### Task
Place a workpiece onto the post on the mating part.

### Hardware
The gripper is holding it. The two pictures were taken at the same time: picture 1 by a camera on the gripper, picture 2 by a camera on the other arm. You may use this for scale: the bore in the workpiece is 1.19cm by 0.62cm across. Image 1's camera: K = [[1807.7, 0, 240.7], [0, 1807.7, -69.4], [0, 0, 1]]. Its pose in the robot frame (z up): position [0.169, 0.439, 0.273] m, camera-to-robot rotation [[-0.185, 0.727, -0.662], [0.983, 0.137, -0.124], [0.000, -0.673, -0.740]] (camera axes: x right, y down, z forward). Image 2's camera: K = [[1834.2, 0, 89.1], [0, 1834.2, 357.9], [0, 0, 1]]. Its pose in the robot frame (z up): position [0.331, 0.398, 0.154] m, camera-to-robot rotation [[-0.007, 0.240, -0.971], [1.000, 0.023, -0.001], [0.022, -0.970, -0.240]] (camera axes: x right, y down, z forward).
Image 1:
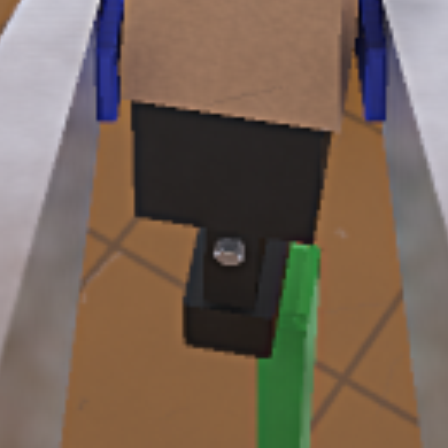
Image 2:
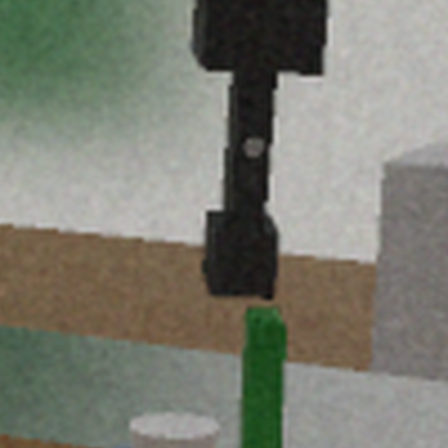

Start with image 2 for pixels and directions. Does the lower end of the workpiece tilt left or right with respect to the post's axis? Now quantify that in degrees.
left, 2°
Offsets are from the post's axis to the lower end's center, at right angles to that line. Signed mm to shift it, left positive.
-4.4 mm
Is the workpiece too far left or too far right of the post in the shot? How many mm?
Left, 4.4 mm
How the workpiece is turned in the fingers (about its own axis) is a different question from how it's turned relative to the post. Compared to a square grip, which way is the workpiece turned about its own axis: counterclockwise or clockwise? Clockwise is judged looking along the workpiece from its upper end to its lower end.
clockwise
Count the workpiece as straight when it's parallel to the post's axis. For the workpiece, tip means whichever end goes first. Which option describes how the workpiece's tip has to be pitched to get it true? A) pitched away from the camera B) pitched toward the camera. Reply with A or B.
B
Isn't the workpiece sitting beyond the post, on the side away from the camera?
No
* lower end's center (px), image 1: (238, 291)
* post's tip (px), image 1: (290, 278)
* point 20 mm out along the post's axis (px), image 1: (294, 178)
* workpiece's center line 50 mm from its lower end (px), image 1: (249, 17)
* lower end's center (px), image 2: (237, 285)
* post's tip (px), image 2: (265, 313)
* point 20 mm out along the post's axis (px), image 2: (271, 181)
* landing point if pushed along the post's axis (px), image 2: (236, 320)
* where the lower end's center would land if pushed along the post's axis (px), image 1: (238, 316)
